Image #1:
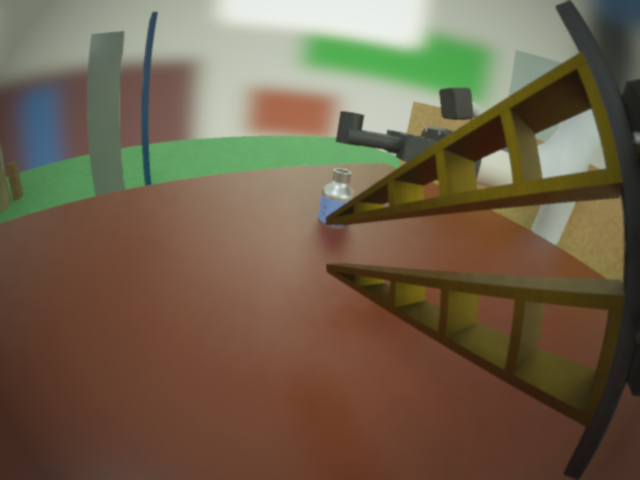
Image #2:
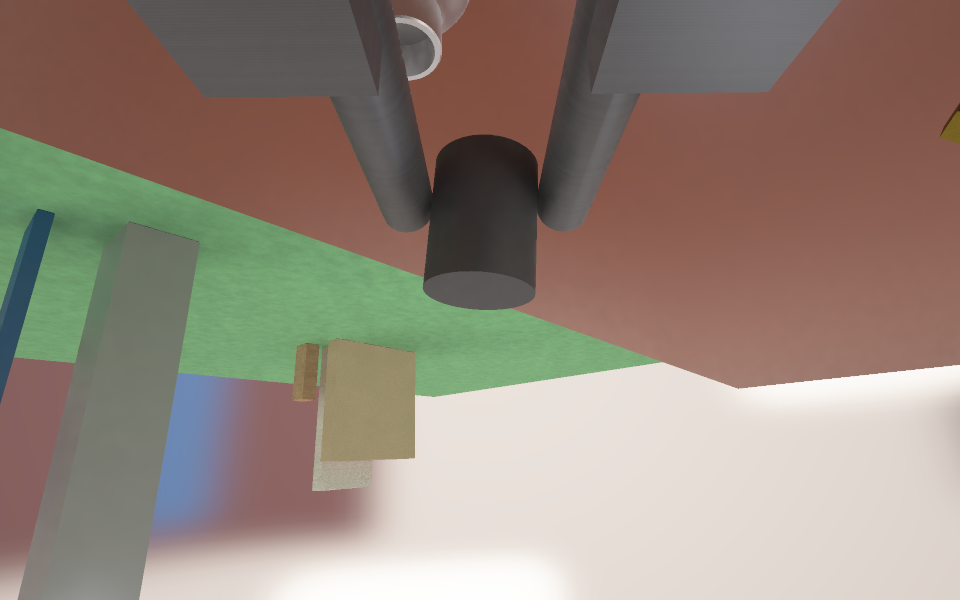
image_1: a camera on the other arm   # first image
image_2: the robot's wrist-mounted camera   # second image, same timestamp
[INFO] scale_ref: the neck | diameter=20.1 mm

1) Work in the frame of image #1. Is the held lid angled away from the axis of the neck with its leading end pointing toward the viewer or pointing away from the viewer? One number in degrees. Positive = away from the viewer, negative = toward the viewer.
-6
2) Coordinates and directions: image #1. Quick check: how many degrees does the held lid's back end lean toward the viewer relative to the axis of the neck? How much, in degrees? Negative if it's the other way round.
-6
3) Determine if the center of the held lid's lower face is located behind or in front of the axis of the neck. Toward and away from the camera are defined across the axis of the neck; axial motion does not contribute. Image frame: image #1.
In front
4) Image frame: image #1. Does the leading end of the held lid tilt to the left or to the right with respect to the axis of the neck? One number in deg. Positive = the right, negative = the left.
1
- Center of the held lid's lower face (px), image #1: (347, 143)
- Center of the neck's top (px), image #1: (342, 170)
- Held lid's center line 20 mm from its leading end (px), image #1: (350, 124)
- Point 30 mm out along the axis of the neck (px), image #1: (347, 144)
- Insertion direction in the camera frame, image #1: [-0.14, 0.86, 0.49]
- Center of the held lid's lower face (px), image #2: (486, 167)
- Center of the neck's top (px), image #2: (402, 51)
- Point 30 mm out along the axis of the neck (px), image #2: (400, 150)
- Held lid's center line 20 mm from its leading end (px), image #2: (482, 243)
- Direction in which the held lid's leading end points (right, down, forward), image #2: [0.06, -0.95, 0.32]
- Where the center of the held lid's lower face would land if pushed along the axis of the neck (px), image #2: (481, 57)
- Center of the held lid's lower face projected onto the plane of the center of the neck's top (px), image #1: (341, 175)
